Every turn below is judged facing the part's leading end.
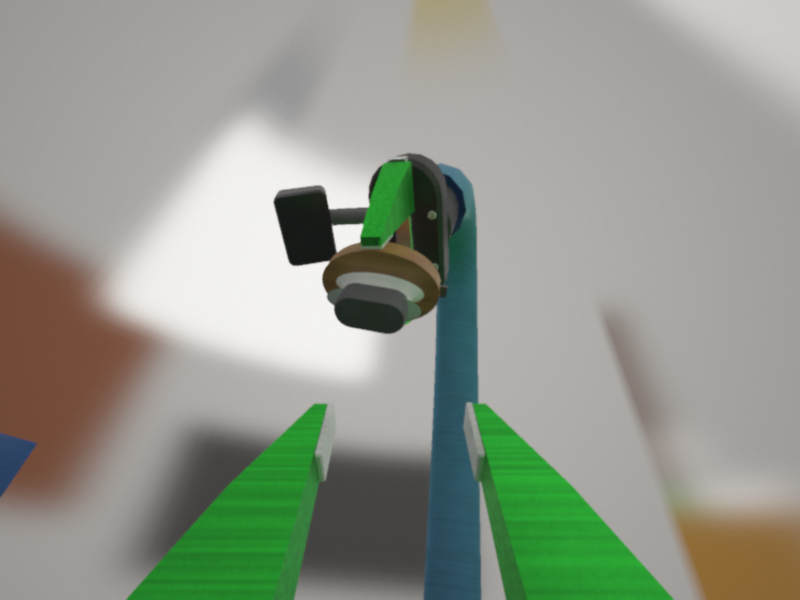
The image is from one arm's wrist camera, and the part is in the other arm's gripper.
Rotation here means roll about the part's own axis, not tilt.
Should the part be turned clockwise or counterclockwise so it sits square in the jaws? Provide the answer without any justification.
Counterclockwise
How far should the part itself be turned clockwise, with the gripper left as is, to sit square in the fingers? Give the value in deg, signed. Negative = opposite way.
-12
